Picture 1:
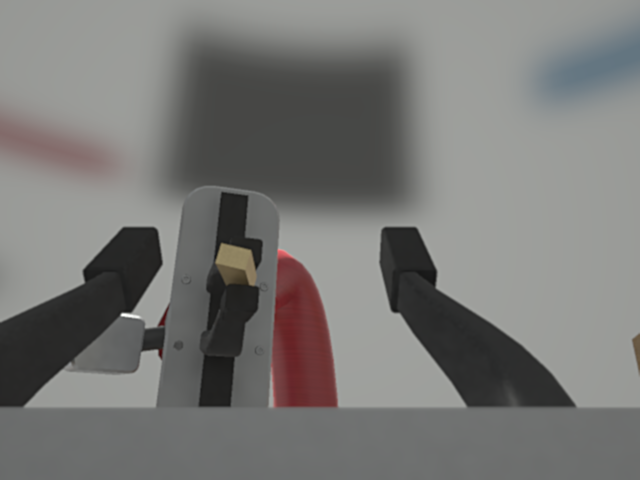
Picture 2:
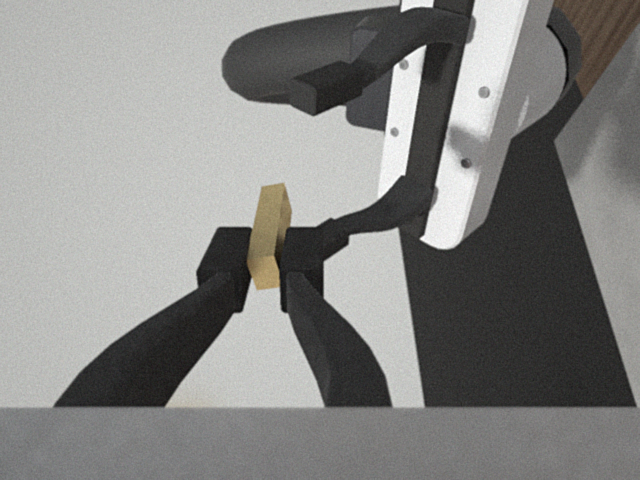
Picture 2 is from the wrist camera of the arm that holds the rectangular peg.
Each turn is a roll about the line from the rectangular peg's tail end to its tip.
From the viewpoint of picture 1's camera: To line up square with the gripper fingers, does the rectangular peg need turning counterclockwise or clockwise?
counterclockwise
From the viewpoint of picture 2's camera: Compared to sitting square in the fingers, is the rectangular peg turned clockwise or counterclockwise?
counterclockwise
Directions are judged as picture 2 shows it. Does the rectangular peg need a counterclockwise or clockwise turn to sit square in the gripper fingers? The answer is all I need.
clockwise
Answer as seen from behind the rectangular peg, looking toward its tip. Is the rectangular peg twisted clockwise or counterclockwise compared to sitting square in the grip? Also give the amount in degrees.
11° counterclockwise
